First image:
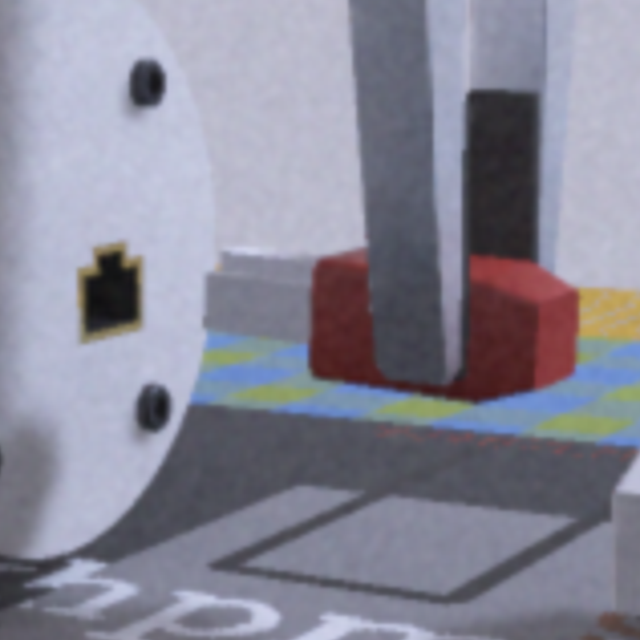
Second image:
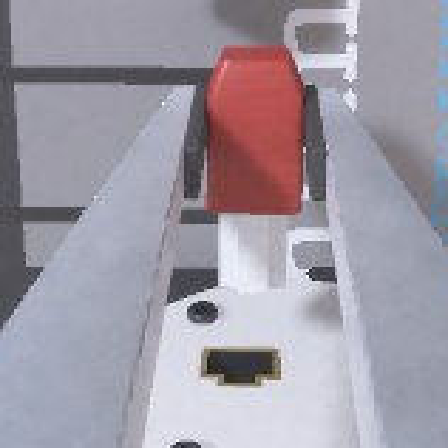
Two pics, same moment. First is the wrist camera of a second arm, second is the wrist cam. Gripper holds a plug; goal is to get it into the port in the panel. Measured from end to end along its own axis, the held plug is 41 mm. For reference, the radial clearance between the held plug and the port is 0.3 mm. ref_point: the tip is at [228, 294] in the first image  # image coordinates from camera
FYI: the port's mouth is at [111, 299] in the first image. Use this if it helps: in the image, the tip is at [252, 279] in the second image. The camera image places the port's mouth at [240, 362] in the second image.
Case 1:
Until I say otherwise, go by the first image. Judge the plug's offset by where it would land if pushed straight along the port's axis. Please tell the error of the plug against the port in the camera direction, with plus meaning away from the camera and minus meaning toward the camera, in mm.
-2 mm
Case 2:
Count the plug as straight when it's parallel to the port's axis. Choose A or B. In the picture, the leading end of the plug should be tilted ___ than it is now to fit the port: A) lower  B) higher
A
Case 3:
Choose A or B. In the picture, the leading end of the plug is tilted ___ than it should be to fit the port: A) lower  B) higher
B
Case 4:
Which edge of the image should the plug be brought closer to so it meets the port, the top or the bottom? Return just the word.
bottom
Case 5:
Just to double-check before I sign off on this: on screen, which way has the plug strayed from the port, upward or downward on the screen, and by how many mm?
Upward, 2 mm
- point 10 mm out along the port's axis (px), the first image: [180, 304]
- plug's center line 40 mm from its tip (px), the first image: [547, 338]
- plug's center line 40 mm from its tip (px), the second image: [256, 60]
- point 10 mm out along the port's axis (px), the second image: [240, 314]
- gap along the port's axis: 18 mm
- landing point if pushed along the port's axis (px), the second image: [251, 369]
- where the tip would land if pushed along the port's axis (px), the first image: [101, 285]
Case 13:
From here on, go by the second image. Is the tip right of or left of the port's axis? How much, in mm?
right, 2 mm
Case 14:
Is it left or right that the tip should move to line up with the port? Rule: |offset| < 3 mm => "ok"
ok
